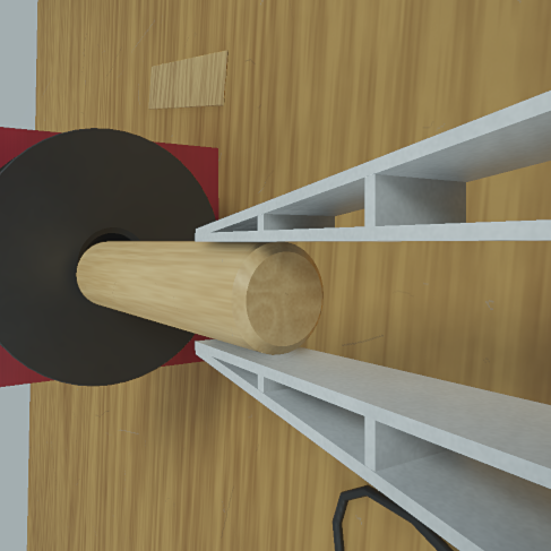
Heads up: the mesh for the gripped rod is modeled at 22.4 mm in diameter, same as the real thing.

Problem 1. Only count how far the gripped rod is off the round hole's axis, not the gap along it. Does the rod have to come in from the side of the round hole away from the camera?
No

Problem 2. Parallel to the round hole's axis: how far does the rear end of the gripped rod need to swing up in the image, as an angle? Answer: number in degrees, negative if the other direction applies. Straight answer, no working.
0.1

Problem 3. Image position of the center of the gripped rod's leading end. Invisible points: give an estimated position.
(106, 273)

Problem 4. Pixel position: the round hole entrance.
(113, 263)

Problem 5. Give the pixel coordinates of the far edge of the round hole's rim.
(142, 267)

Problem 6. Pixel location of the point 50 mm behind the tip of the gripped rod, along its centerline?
(165, 281)

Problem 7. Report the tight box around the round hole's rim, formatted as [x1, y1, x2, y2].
[83, 233, 142, 294]

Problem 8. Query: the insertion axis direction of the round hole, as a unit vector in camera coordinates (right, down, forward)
[-0.53, 0.00, 0.85]

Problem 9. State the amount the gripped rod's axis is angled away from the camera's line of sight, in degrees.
18.9°

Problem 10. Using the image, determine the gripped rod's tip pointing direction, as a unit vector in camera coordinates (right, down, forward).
[-0.53, 0.00, 0.85]

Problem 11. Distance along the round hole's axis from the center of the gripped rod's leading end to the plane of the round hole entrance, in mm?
6.2 mm

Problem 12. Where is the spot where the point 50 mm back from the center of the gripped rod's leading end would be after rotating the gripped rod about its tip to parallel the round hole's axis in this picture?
(165, 281)

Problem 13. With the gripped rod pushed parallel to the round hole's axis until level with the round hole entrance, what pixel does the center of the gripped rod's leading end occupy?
(101, 272)
